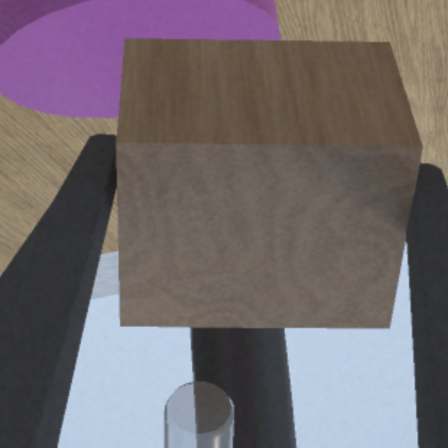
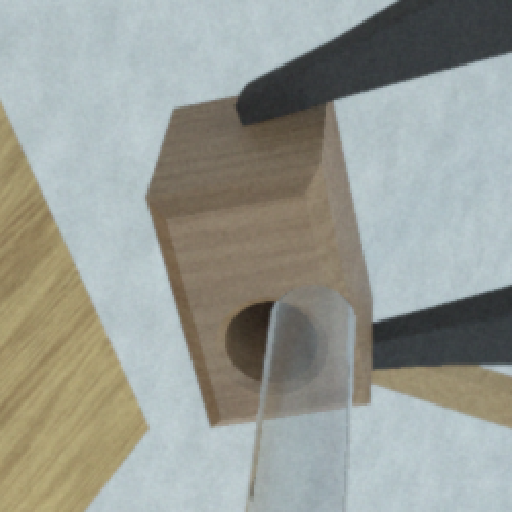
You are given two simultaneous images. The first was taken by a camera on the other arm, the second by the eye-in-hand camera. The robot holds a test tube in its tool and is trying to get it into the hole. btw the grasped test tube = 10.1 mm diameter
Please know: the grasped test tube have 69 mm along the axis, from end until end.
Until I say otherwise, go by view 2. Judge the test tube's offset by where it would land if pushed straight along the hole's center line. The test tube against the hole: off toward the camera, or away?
toward the camera
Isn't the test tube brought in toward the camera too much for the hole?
Yes
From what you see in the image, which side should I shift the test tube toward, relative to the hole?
The left
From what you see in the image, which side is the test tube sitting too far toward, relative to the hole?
The right
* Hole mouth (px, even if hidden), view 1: [286, 280]
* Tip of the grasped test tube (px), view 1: [199, 406]
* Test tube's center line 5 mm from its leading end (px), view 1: [198, 429]
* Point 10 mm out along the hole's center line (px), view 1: [281, 329]
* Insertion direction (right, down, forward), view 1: [0.02, -0.84, -0.55]
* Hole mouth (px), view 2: [271, 347]
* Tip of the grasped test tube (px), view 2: [313, 318]
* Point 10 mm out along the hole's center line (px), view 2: [266, 386]
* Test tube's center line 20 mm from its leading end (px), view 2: [305, 410]
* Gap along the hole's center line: 16.5 mm
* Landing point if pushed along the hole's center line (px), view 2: [318, 256]
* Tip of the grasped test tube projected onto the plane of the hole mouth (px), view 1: [202, 326]
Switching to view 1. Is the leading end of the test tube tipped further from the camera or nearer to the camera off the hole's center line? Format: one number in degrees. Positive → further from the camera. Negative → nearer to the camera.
0
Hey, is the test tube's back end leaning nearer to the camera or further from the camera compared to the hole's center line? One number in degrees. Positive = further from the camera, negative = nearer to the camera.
0
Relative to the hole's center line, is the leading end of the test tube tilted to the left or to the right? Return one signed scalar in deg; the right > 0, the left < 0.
0
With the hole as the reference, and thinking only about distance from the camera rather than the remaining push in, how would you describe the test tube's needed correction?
Further from the camera
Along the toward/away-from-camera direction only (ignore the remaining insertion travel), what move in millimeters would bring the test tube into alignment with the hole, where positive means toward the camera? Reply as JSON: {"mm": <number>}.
{"mm": -10.1}
